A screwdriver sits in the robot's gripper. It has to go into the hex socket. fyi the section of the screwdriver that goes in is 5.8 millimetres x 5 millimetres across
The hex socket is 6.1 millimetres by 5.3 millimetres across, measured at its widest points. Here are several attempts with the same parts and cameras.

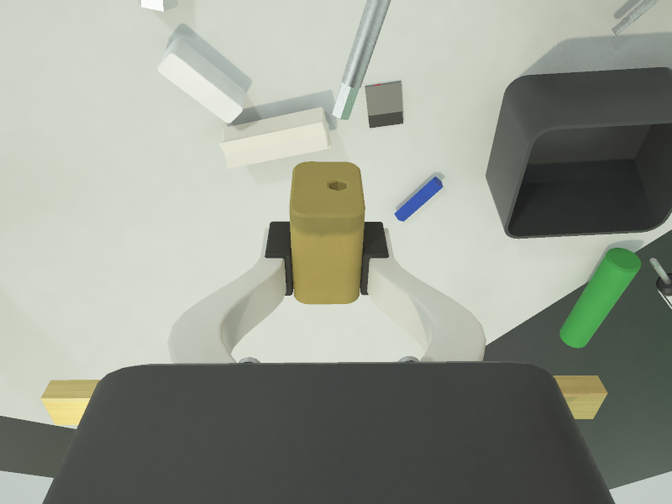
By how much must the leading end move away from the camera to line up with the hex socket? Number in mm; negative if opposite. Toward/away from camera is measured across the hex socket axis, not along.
-6.9
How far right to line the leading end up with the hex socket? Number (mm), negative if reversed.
-0.2
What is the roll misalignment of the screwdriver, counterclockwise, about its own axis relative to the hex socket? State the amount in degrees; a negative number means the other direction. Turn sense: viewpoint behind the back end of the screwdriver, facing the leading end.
-5
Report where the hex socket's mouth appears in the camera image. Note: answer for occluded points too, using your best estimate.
(337, 184)
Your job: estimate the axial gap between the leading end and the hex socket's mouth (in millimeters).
18.8 mm

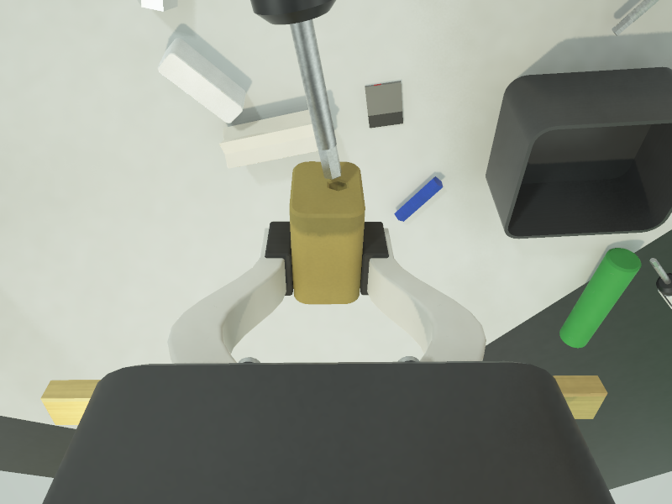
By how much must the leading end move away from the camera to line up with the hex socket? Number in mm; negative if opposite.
0.3
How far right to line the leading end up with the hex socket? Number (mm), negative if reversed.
1.5
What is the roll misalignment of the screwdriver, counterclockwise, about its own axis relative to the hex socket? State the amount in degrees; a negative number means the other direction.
-5
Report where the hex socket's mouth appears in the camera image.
(337, 184)
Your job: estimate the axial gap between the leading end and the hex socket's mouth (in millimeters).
3.3 mm

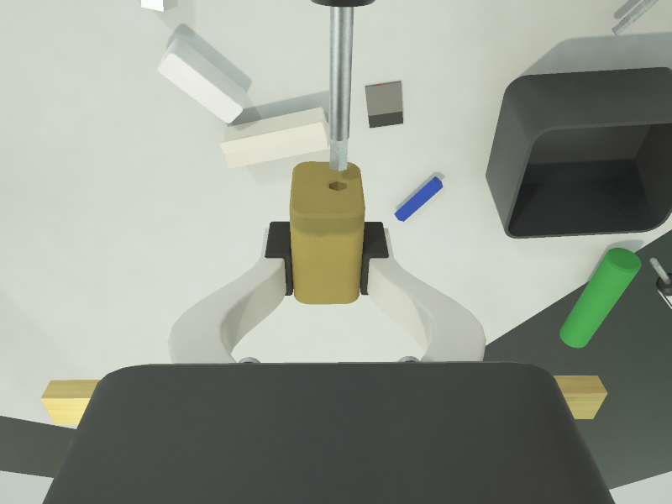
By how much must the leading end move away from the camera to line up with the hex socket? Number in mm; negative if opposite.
0.0
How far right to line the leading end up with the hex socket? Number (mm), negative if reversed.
0.0
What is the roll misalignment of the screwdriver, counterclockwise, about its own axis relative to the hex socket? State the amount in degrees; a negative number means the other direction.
0
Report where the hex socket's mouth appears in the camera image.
(337, 184)
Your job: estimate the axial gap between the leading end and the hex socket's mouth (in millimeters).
5.7 mm

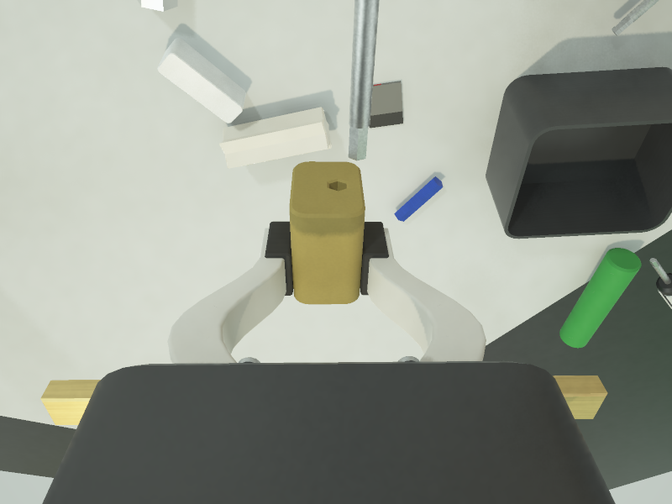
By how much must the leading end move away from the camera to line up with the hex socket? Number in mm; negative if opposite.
1.8
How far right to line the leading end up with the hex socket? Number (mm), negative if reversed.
-5.4
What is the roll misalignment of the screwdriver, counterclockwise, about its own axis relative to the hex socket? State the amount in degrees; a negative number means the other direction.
-7
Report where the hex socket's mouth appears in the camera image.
(337, 184)
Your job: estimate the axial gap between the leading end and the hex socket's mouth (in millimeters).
10.6 mm

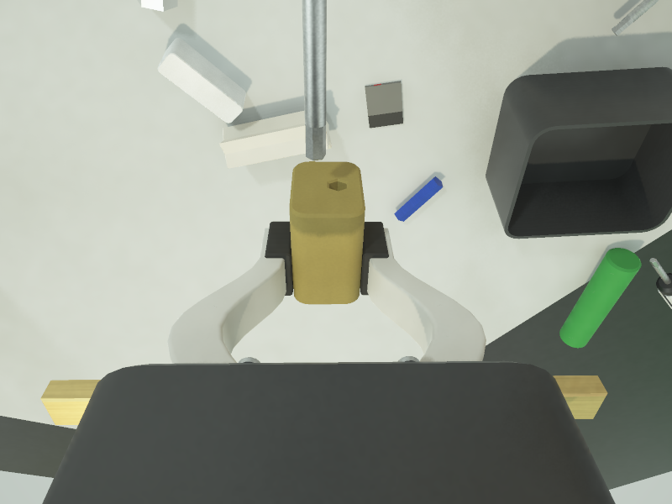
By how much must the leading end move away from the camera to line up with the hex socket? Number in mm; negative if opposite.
3.6
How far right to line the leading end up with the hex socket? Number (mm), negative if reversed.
6.5
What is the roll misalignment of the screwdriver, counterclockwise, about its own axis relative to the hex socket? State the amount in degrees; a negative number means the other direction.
-16
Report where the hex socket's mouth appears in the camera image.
(337, 184)
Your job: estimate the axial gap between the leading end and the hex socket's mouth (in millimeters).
11.1 mm

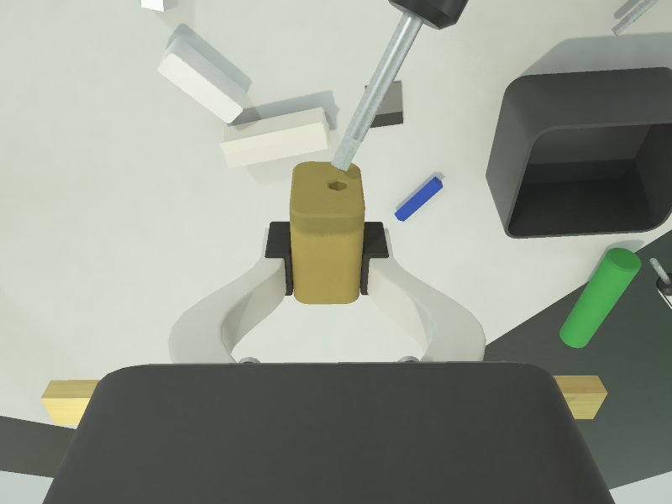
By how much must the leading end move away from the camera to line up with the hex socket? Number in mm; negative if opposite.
-0.1
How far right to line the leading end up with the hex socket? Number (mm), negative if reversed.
0.0
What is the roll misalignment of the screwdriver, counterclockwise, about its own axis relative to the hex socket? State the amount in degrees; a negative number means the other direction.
-4
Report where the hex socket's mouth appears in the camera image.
(337, 184)
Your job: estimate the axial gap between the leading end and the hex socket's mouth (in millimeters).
5.8 mm

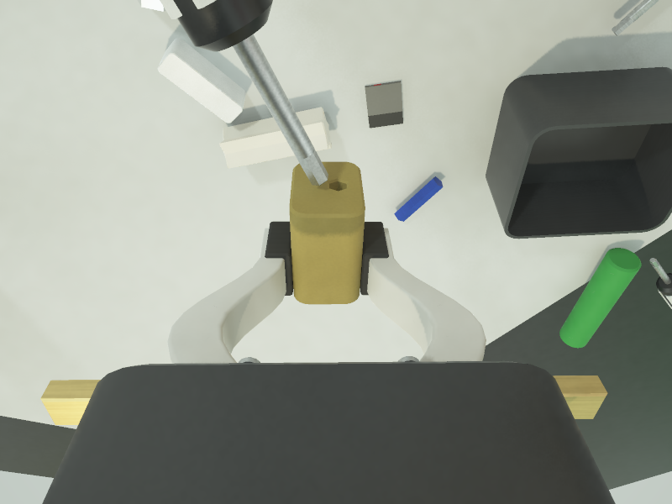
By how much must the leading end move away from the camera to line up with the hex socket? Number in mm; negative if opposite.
3.4
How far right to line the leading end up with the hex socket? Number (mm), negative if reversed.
5.1
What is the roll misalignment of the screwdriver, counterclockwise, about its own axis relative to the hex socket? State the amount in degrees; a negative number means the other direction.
-5
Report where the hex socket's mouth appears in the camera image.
(337, 184)
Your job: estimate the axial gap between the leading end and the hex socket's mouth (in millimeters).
3.3 mm

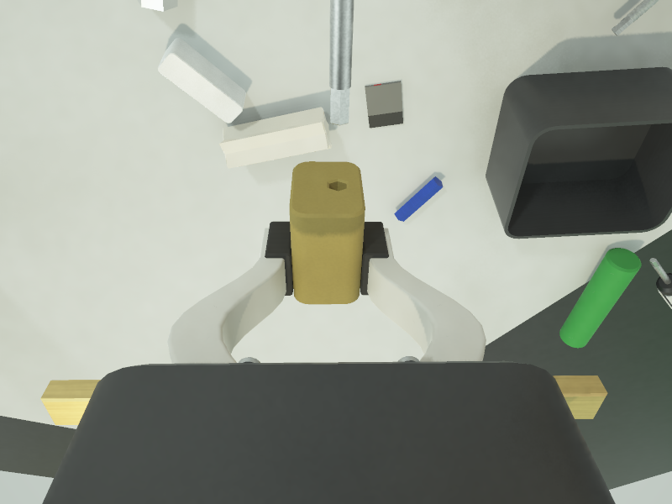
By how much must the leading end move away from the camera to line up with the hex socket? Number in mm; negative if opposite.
-0.1
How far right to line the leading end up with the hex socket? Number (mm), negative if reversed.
0.0
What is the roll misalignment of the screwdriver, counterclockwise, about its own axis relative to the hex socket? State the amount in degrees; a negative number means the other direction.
0
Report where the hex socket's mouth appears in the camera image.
(337, 184)
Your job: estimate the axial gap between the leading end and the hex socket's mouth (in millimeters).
20.0 mm
